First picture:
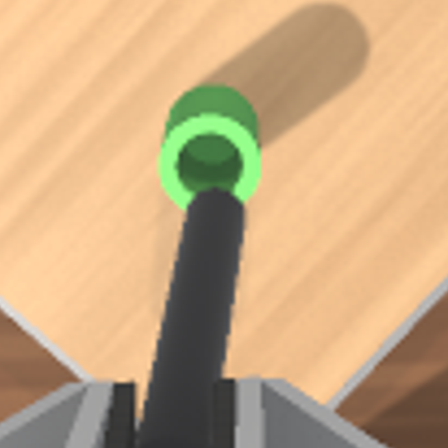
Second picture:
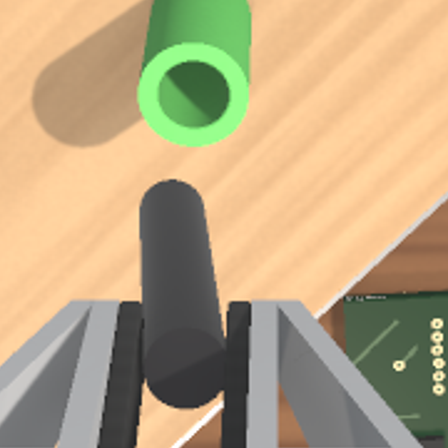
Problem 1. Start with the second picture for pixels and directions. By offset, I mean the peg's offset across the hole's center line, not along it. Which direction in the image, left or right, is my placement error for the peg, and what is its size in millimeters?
Left, 0.9 mm
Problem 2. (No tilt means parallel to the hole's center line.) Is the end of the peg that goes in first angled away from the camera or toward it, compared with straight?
away
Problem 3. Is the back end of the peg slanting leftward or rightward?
It slants rightward.
